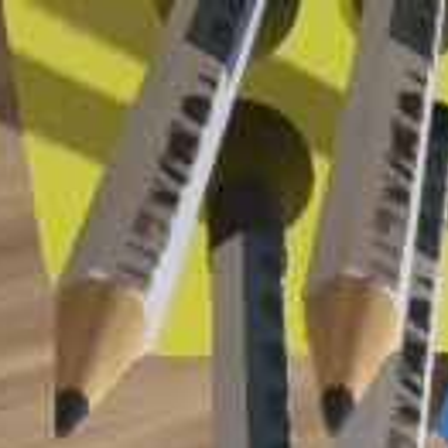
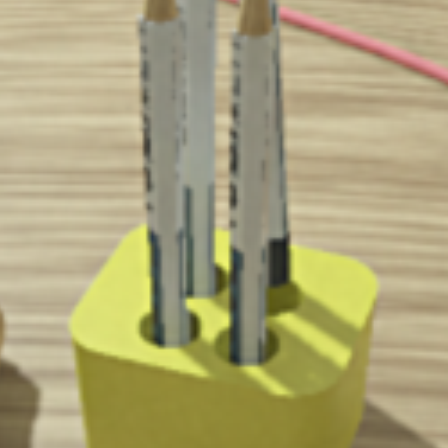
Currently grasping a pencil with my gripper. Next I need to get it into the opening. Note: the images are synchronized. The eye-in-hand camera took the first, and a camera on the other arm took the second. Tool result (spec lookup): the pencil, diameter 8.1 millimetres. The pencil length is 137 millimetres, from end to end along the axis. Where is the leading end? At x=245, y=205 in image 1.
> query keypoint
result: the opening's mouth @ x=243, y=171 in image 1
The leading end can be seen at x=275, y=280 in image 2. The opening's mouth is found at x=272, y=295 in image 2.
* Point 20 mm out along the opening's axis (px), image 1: x=221, y=246
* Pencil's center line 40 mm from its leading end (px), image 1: x=251, y=404
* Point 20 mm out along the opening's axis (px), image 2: x=274, y=227
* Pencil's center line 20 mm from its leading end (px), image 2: x=270, y=207
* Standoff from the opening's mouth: 2.3 mm
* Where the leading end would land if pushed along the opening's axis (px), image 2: x=275, y=288
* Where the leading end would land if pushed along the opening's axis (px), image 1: x=247, y=197

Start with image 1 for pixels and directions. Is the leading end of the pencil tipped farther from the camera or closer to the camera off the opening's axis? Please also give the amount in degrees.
Closer, 2°

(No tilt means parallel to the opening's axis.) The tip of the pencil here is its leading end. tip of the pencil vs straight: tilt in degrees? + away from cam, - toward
-2°

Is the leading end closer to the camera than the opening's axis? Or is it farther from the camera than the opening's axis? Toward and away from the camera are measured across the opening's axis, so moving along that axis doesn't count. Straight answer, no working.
Farther

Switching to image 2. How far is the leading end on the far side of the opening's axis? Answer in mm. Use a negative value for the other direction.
+2.7
